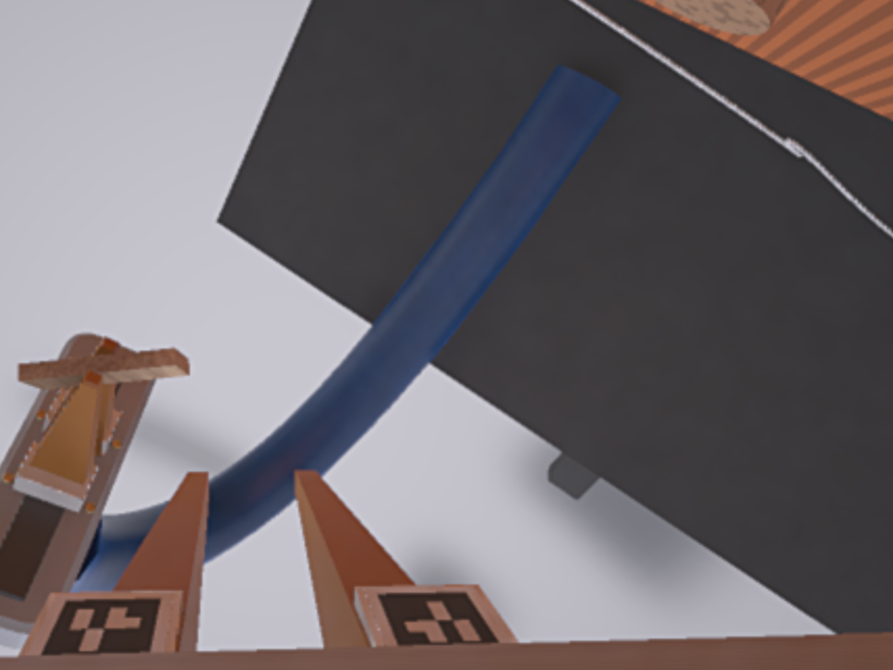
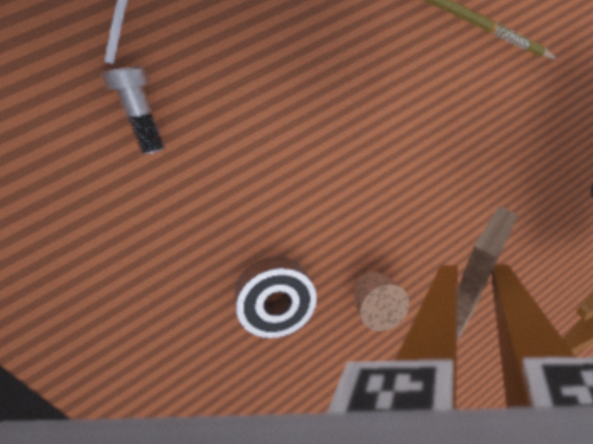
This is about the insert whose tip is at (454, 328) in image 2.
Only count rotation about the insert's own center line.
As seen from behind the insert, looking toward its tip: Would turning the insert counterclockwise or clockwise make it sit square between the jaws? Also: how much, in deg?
26° counterclockwise
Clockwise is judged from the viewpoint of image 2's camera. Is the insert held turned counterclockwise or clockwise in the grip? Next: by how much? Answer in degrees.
26° clockwise
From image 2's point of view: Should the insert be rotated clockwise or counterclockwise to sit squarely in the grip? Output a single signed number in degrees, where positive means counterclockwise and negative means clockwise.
+26
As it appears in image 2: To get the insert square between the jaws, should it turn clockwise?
No
